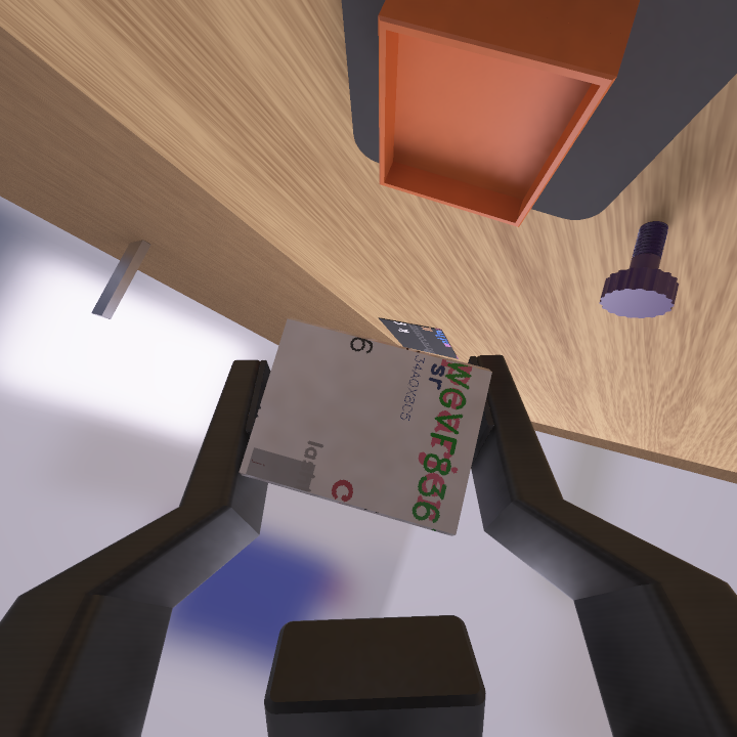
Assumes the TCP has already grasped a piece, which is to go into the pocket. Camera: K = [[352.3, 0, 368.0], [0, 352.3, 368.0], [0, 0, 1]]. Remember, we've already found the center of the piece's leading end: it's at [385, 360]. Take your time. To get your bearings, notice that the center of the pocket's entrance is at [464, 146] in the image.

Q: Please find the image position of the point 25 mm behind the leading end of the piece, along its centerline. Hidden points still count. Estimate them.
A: [353, 482]

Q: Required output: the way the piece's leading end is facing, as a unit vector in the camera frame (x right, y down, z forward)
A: [0.26, -0.95, 0.14]

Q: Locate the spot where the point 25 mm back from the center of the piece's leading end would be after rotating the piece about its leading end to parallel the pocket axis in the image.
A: [340, 479]

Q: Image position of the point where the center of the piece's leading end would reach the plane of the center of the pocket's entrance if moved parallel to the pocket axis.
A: [456, 173]

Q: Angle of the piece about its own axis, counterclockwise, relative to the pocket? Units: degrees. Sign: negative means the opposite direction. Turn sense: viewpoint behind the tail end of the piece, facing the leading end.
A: -2

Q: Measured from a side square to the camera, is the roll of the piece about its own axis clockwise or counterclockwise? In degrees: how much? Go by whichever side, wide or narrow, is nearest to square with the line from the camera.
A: Counterclockwise, 1°

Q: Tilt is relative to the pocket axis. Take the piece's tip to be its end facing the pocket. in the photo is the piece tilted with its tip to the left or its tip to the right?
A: left

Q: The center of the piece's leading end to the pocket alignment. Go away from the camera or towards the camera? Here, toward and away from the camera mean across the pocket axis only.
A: Towards

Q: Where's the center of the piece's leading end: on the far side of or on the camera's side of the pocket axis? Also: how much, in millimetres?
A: Far side, 7.4 mm

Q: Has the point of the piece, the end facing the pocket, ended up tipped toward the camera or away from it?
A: Toward the camera

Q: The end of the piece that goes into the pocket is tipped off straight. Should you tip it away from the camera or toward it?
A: away
